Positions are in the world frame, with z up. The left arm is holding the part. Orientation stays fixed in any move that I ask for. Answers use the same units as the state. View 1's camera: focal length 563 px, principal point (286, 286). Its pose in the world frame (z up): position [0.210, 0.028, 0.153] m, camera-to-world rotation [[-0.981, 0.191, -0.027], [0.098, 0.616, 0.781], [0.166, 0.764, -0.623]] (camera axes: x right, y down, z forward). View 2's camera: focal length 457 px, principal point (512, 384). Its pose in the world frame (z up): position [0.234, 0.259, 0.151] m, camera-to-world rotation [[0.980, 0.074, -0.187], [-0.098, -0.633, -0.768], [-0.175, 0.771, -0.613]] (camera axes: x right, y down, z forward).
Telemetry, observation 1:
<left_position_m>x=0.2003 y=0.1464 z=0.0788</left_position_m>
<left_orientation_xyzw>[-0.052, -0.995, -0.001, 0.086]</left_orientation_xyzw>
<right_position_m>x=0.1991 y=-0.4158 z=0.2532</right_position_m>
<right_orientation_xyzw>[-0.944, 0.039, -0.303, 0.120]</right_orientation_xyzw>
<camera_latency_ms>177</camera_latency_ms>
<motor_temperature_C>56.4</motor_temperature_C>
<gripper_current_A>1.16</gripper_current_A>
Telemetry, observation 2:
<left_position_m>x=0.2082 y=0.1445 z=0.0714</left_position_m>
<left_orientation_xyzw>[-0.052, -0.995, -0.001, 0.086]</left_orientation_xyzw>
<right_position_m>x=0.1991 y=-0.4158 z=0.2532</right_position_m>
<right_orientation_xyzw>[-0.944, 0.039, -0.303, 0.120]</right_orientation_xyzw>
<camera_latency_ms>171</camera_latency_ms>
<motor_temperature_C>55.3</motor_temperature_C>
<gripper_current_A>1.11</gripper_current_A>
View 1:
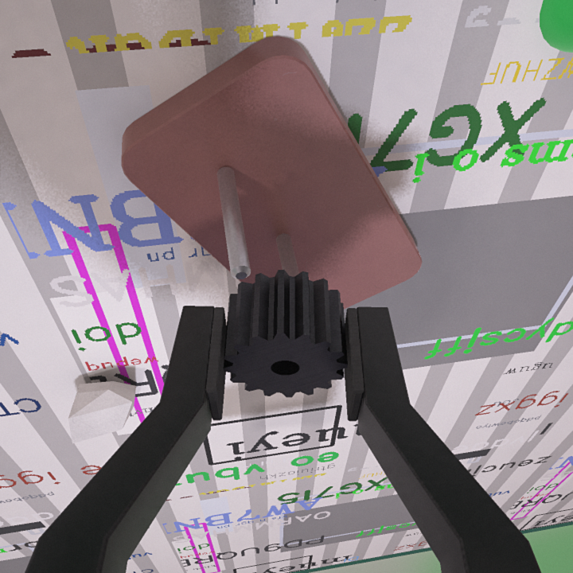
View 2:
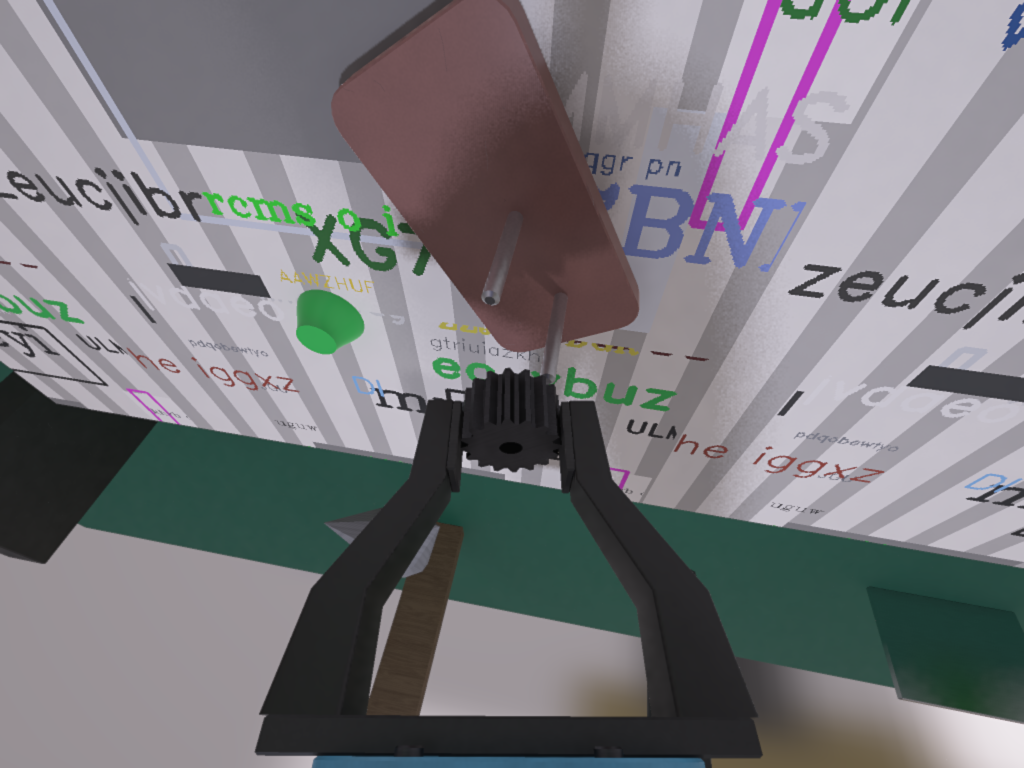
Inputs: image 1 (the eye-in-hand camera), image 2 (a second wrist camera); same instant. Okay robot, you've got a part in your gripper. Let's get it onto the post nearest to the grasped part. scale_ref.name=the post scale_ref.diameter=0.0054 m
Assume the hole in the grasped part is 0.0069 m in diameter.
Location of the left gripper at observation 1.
x=0.2003 y=0.1464 z=0.0788
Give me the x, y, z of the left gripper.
x=0.2082 y=0.1445 z=0.0714
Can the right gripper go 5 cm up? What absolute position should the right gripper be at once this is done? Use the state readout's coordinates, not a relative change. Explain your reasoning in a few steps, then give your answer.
Now at x=0.1991 y=-0.4158 z=0.2532
Move by x=0.0000 y=0.0000 z=0.0500
x: 0.1991 + 0.0000 = 0.1991
y: -0.4158 + 0.0000 = -0.4158
z: 0.2532 + 0.0500 = 0.3032
Answer: x=0.1991 y=-0.4158 z=0.3032
